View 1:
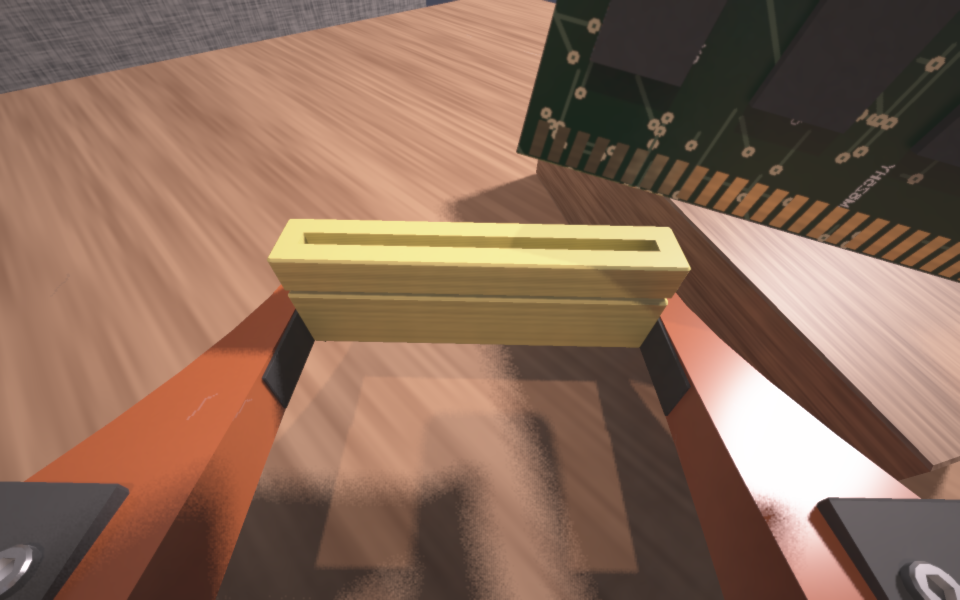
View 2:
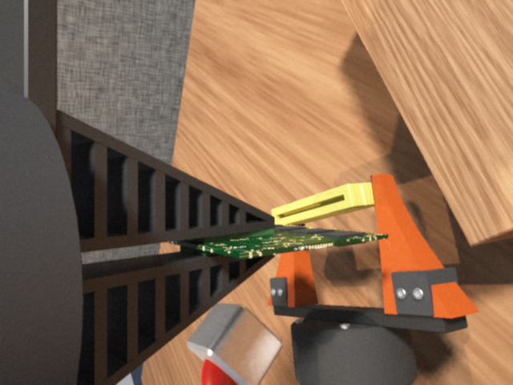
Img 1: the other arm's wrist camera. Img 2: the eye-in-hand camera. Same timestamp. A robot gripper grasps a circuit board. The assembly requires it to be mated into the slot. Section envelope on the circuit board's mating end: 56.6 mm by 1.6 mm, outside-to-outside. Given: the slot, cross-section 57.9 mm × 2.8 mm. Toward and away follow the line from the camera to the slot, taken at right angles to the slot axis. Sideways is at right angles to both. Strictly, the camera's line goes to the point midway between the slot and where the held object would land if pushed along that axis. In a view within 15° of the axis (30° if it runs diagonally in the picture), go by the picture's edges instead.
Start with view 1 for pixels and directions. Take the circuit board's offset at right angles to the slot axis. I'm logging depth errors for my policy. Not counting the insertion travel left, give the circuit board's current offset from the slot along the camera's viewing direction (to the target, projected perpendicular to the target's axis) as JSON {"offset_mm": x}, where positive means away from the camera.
{"offset_mm": -1.0}
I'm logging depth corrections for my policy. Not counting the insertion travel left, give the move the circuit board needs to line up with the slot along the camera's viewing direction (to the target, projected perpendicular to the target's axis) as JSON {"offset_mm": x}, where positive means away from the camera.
{"offset_mm": 1.0}
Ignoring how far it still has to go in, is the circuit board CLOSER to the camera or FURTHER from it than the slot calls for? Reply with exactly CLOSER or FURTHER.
CLOSER
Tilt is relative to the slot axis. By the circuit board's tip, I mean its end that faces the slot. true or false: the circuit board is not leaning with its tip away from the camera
true
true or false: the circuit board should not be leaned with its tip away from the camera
false
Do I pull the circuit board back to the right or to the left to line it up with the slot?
left
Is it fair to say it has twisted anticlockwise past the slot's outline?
No
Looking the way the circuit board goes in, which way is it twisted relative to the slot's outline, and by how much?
Clockwise, 13°
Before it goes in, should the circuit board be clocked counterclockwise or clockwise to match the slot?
counterclockwise
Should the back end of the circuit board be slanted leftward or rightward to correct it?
It should be slanted leftward.
